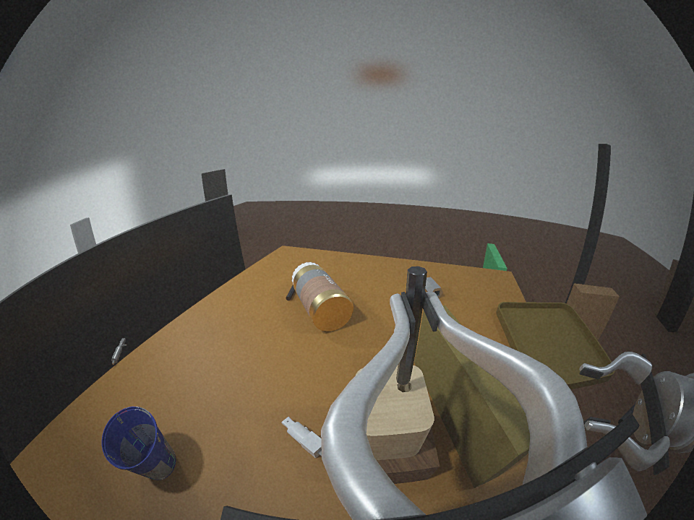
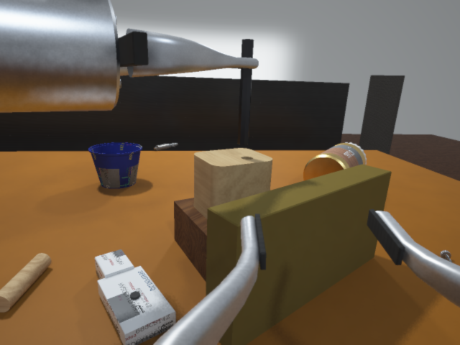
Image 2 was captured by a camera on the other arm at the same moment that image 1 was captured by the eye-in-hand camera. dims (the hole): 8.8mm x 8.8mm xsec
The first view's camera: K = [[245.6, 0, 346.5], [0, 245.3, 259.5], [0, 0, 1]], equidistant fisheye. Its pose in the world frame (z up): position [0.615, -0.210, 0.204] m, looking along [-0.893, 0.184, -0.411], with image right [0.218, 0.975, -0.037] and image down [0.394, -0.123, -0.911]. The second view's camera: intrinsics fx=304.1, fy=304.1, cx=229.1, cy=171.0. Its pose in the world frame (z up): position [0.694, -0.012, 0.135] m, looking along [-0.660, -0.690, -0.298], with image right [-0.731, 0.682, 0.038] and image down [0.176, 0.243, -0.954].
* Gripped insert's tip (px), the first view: (403, 379)
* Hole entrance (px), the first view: (404, 386)
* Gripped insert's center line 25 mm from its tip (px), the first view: (407, 350)
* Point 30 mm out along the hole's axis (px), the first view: (411, 353)
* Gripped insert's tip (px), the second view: (243, 143)
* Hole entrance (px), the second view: (247, 157)
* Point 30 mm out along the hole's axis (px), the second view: (249, 117)
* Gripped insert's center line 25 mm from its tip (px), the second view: (244, 109)
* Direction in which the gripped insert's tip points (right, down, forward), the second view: [-0.03, 0.96, 0.29]
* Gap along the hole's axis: 10.4 mm
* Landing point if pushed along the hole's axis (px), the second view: (242, 157)
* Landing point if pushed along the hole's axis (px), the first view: (401, 390)

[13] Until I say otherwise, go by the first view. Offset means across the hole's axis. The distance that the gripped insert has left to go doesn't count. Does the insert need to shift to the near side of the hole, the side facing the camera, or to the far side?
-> far

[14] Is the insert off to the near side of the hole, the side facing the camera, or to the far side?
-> near

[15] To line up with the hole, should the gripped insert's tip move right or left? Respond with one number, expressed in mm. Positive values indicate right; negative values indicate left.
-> +1.7

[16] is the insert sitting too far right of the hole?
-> no

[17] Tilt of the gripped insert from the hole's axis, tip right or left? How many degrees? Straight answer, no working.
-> 1 degree right

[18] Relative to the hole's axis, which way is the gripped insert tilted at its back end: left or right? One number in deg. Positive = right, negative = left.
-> -1

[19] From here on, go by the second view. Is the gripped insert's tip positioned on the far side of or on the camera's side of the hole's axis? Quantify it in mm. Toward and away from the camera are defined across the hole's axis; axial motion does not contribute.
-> 0.8 mm to the far side

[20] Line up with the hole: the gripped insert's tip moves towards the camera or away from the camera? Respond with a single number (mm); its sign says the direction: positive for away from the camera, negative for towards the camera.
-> -0.8

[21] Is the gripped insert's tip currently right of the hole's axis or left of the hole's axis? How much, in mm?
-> 3.6 mm left

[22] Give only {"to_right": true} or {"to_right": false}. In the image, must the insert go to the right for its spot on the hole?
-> {"to_right": true}
